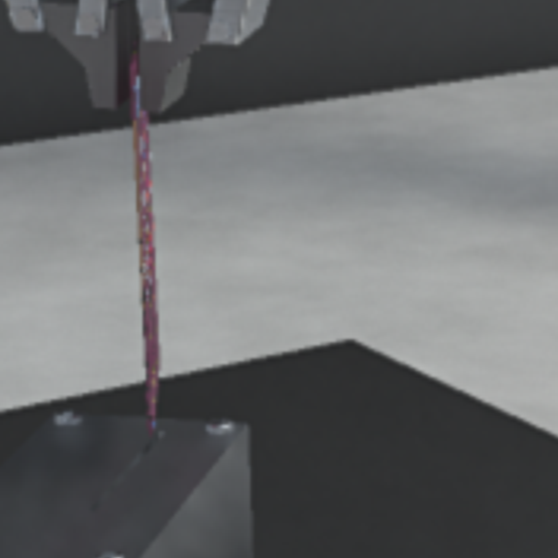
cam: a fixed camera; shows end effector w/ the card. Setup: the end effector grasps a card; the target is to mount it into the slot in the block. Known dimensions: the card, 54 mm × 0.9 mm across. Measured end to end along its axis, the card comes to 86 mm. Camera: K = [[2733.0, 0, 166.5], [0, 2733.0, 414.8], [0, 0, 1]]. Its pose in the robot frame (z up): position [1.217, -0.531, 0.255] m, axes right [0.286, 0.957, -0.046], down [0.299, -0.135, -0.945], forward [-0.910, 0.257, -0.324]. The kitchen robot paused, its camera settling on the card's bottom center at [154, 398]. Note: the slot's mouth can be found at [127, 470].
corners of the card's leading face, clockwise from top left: [156, 365], [160, 365], [152, 434], [148, 434]
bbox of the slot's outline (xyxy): [88, 432, 164, 511]
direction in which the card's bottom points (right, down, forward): [0.05, 0.94, 0.32]
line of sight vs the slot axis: 70.0°
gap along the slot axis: 10 mm
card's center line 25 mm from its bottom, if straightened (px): [149, 298]
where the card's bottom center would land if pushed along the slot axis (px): [156, 438]
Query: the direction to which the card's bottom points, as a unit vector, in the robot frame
[0.00, 0.00, -1.00]
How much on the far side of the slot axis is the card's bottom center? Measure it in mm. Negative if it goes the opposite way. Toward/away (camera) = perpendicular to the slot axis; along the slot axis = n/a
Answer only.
21
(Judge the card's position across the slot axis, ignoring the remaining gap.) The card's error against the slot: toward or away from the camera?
Away
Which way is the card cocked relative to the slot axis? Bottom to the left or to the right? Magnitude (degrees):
0.0°
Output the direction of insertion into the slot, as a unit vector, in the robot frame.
[0.00, 0.00, -1.00]
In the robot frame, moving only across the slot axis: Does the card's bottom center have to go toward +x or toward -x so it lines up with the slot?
+x
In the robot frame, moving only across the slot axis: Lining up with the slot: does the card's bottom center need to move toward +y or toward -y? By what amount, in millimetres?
-y, 12 mm
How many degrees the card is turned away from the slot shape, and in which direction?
14.9° counterclockwise
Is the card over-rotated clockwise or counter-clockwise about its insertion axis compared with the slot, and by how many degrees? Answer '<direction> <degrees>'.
counter-clockwise 14.9
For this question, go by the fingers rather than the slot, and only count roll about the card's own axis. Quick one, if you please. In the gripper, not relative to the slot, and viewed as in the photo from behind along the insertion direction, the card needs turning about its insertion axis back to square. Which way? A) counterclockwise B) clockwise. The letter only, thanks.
B
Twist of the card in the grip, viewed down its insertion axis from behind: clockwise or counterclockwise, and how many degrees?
Counterclockwise 15.8°
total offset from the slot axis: 22 mm
